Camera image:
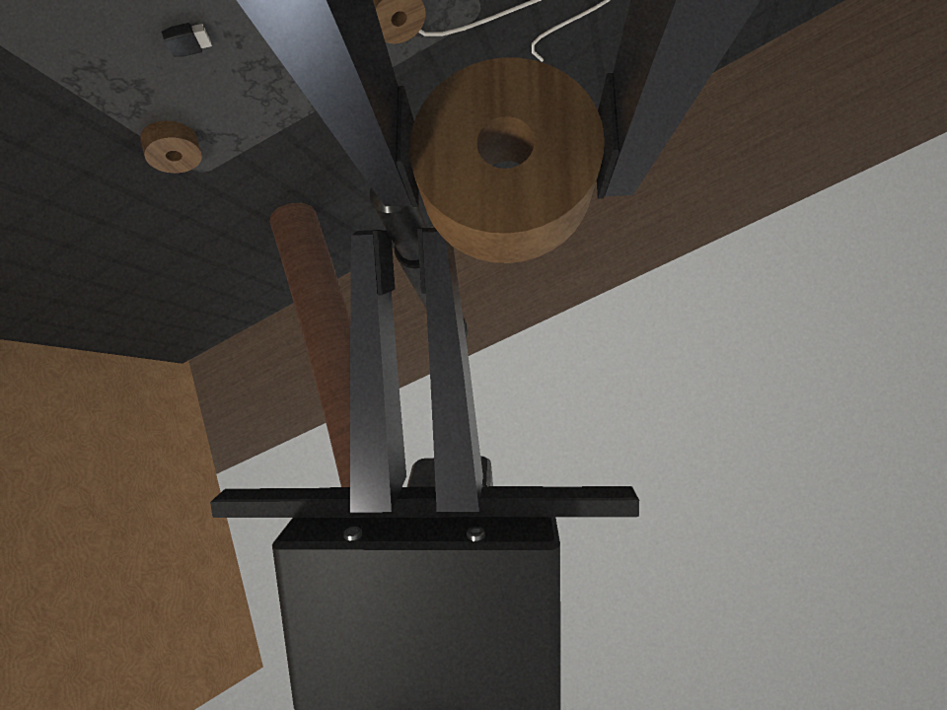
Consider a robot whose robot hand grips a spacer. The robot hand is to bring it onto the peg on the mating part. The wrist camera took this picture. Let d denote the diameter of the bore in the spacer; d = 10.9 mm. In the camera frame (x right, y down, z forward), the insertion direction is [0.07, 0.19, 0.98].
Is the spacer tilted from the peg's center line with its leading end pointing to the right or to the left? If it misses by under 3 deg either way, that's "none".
none
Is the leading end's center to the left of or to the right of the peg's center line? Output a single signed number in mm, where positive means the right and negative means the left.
26.1
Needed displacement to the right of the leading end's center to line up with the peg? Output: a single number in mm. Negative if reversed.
-26.1
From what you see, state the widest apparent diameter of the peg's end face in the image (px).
27 px
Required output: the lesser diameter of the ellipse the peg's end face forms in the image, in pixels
24 px
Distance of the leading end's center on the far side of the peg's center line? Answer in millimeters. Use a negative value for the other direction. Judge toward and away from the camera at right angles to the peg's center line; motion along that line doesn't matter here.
-9.6
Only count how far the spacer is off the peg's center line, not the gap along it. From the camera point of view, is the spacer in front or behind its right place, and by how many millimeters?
In front, 9.6 mm
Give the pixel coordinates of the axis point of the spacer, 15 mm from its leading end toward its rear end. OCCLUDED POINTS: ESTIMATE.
[505, 143]
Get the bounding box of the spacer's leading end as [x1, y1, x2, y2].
[423, 108, 591, 263]
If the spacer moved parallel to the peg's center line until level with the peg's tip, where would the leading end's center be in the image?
[506, 197]
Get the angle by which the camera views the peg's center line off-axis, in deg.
32 deg
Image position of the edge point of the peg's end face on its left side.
[375, 192]
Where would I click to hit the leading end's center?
[506, 183]
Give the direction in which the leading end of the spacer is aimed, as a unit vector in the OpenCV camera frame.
[0.07, 0.19, 0.98]
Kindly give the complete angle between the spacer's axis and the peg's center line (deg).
0 deg
